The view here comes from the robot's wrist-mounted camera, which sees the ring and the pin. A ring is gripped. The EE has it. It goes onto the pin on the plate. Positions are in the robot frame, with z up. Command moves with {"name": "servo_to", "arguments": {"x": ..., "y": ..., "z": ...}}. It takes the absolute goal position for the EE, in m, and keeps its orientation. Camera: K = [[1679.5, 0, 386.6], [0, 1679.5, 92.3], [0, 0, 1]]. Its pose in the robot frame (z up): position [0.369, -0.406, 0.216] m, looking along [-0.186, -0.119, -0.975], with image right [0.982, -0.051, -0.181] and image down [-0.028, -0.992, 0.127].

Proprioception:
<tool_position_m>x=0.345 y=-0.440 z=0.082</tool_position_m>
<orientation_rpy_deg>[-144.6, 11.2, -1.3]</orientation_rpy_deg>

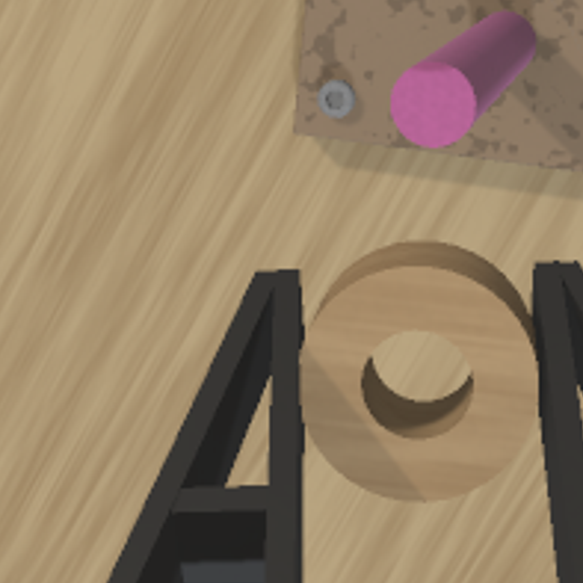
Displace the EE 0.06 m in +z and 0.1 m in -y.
{"name": "servo_to", "arguments": {"x": 0.345, "y": -0.540, "z": 0.142}}

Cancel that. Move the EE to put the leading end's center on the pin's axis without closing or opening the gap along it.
{"name": "servo_to", "arguments": {"x": 0.344, "y": -0.422, "z": 0.082}}
